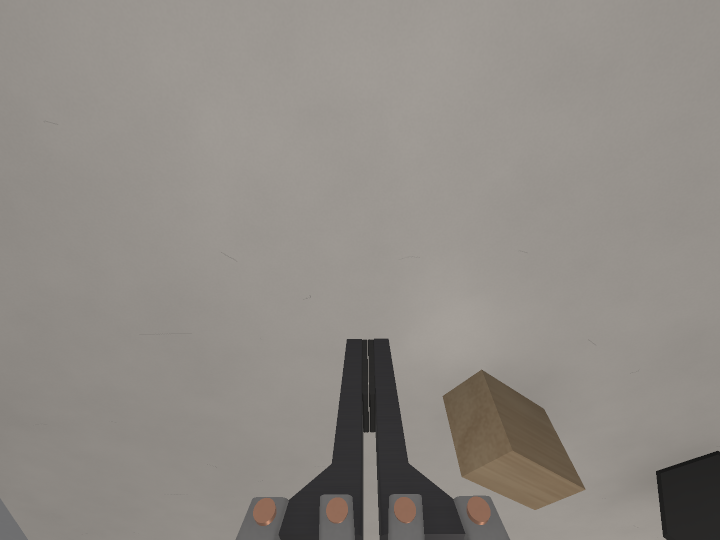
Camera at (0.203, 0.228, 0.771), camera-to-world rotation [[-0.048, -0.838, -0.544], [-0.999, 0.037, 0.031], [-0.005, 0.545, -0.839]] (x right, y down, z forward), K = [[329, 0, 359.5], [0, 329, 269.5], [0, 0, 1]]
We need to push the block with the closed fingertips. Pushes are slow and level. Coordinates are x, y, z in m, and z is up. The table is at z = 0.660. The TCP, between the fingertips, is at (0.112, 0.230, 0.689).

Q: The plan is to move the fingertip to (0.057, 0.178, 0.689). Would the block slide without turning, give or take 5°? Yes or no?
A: Yes

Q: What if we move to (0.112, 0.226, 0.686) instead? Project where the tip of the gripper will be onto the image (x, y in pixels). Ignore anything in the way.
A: (380, 351)

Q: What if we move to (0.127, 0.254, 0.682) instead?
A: (299, 316)

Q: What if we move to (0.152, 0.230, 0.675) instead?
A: (363, 241)
